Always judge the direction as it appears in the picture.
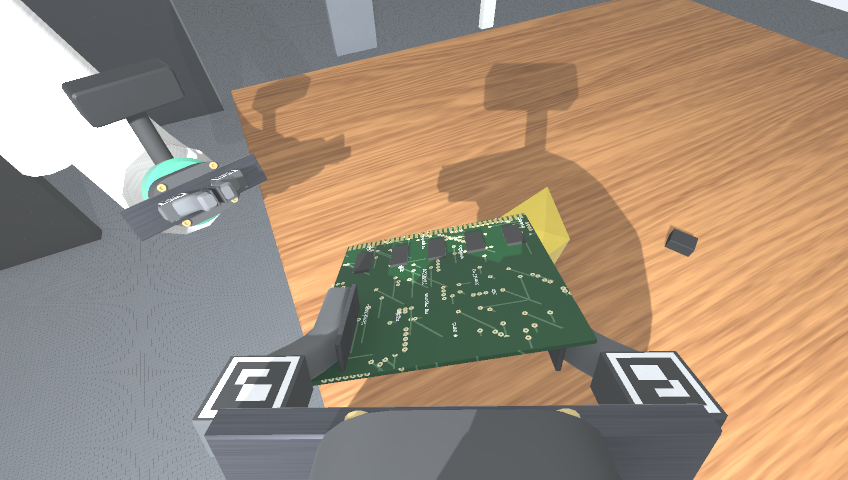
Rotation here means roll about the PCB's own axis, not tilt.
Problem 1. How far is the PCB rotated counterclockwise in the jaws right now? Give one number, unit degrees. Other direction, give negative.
11

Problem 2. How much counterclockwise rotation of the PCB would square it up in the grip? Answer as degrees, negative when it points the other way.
-11

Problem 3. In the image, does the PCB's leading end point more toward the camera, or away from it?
Away
